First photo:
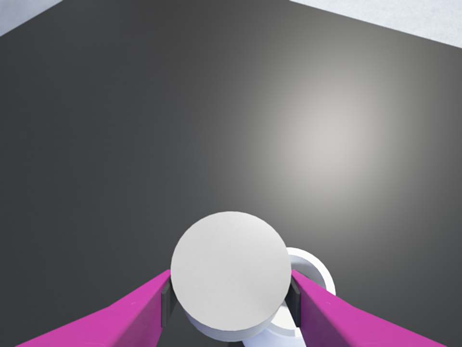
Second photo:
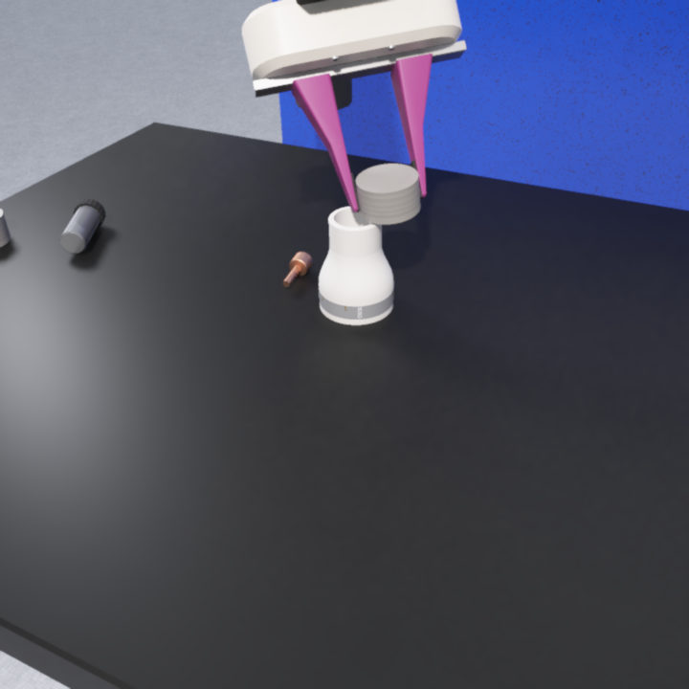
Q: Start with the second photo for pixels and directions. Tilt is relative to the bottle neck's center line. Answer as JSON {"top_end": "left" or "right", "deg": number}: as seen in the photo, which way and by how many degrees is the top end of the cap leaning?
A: {"top_end": "left", "deg": 5.4}
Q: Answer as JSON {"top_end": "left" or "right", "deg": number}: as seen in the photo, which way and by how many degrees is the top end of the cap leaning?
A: {"top_end": "left", "deg": 5.4}
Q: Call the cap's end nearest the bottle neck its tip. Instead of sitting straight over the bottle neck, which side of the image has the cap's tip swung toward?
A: Right
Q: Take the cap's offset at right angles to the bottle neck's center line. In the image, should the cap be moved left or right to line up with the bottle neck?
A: Left
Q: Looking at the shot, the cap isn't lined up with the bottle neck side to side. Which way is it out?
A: Right
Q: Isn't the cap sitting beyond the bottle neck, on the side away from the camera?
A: Yes
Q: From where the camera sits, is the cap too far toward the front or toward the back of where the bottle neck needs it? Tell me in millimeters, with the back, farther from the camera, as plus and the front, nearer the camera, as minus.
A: +3.7 mm
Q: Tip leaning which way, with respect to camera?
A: Away from the camera.
